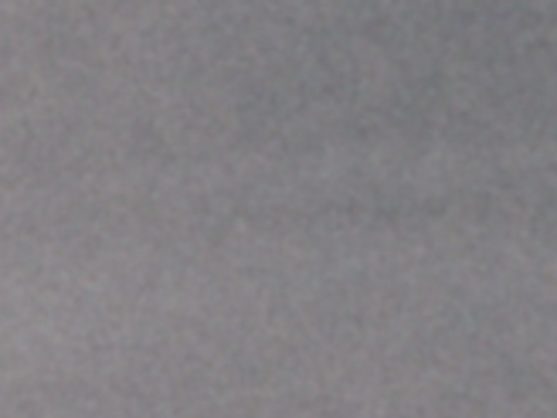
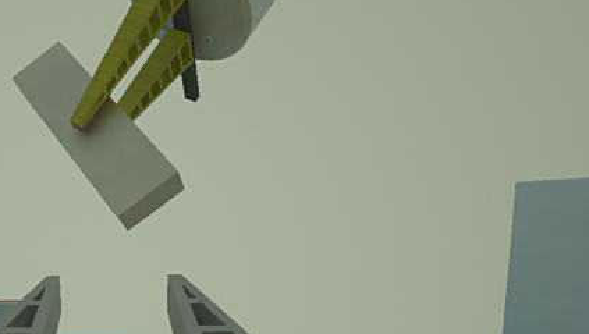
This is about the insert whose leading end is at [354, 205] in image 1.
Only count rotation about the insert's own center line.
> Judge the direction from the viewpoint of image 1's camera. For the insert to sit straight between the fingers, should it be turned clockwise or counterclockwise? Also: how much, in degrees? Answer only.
counterclockwise, 4°
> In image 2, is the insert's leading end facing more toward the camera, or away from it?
toward
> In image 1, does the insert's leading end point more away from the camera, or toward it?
away
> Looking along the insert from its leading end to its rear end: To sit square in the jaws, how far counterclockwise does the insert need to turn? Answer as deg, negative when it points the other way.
-4
